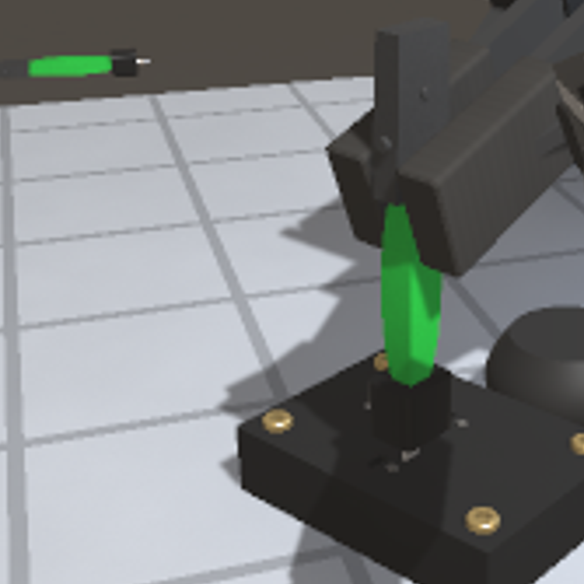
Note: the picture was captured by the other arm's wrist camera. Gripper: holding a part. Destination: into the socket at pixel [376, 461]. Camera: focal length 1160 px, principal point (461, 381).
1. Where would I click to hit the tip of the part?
(410, 454)
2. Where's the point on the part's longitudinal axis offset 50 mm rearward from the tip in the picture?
(411, 176)
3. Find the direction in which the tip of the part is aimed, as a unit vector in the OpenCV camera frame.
[-0.03, 0.86, 0.52]
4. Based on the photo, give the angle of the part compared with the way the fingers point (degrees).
70°
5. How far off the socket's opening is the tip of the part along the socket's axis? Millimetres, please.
4.6 mm
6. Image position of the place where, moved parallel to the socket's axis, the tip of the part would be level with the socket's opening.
(410, 477)
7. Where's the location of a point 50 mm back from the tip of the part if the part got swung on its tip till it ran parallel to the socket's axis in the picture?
(405, 172)
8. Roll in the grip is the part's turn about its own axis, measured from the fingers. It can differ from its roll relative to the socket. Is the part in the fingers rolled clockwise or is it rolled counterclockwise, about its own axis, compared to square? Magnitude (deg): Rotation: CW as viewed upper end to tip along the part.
Unclear from this view: probably between 16° clockwise and 49° counterclockwise. I'd look again from closer, or from another side.
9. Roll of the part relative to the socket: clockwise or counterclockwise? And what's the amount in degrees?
Hard to tell from this view: somewhere between 40° clockwise and 25° counterclockwise. I'd look again from closer, or from another side.
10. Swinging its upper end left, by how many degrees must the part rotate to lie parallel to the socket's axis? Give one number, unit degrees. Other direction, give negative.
1
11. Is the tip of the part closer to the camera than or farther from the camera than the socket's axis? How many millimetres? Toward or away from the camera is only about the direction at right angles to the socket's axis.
closer, 5.2 mm
